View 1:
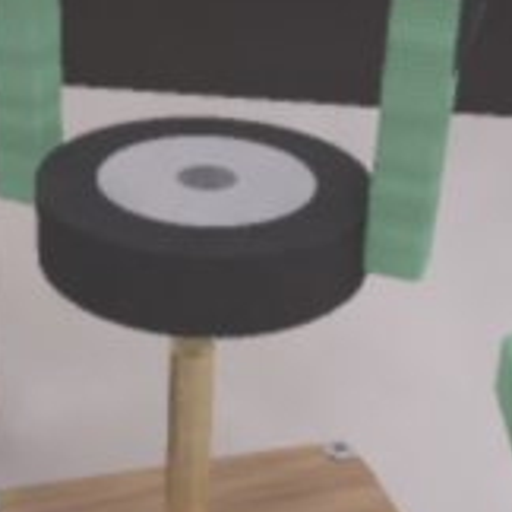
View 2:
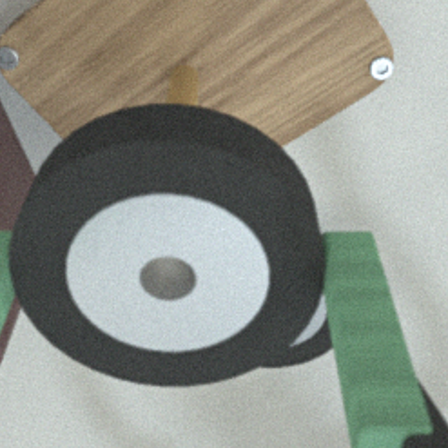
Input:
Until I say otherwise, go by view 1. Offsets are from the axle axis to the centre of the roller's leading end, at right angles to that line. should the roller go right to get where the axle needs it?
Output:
no
